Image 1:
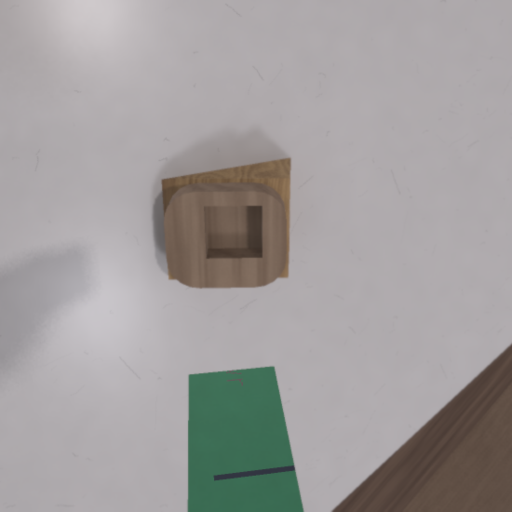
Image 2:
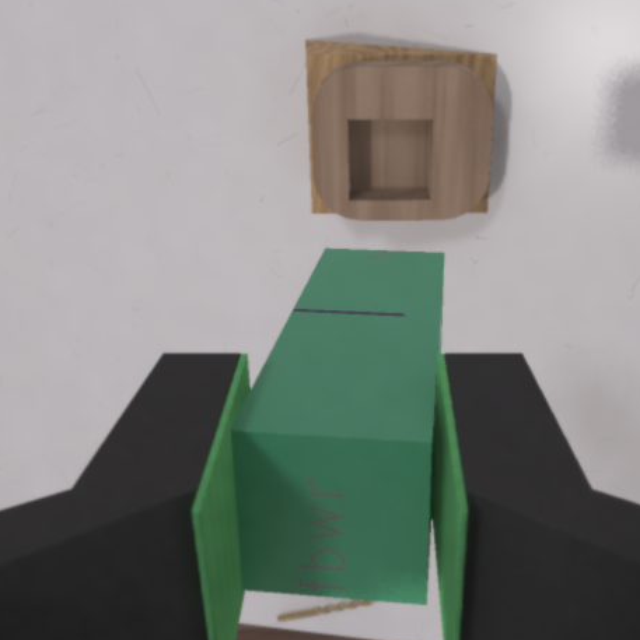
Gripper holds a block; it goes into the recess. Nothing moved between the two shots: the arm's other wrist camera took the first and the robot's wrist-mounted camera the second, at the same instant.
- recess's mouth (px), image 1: [233, 232]
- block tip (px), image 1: [232, 401]
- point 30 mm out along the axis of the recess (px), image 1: [230, 272]
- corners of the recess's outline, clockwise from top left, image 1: [203, 206], [262, 205], [262, 257], [206, 258]
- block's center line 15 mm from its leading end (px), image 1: [238, 462]
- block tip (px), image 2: [384, 305]
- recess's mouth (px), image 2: [390, 160]
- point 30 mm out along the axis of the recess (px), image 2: [392, 198]
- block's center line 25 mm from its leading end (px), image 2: [365, 380]
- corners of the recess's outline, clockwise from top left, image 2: [347, 119], [433, 119], [430, 200], [348, 200]
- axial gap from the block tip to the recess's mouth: 85.7 mm
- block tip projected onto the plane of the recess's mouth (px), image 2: [380, 155]
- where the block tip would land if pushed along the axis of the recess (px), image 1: [240, 235]
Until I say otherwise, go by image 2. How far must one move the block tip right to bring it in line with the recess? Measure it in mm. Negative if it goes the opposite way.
2.5
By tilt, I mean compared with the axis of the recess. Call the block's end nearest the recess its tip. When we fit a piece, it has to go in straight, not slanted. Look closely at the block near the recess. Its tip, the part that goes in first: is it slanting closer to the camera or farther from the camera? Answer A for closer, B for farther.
B
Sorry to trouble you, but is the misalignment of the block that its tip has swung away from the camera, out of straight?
Yes
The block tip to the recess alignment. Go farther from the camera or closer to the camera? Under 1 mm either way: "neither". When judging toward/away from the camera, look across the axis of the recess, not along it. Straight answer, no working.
farther
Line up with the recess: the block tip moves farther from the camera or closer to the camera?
farther
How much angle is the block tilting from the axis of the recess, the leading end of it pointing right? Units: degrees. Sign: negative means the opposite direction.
6
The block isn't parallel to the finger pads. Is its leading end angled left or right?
right
